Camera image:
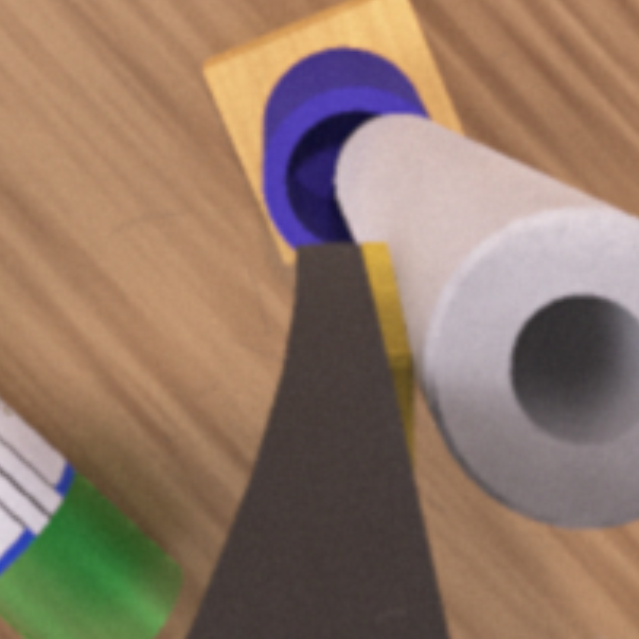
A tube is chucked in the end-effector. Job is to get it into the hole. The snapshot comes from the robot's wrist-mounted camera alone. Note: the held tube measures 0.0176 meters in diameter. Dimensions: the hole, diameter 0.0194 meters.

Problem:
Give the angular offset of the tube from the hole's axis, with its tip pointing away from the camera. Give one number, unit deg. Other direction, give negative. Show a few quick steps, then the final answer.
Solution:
If it were straight, the tube would be seen about 16° from end-on
It's seen about 7° from end-on
Its rear end leans 16 - 7 = 9° towards the camera, so its tip points away from the camera
Final answer: 9
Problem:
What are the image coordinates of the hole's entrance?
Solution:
[356, 180]
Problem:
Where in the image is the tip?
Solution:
[401, 179]
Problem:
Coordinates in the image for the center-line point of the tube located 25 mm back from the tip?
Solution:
[419, 198]
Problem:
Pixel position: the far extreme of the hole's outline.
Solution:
[376, 247]
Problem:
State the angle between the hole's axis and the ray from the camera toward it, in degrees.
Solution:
15
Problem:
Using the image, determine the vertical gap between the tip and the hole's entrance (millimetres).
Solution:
1.7
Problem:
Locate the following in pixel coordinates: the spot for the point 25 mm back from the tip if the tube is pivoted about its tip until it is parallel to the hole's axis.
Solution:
[420, 234]
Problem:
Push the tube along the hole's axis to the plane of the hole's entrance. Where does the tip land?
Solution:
[400, 176]
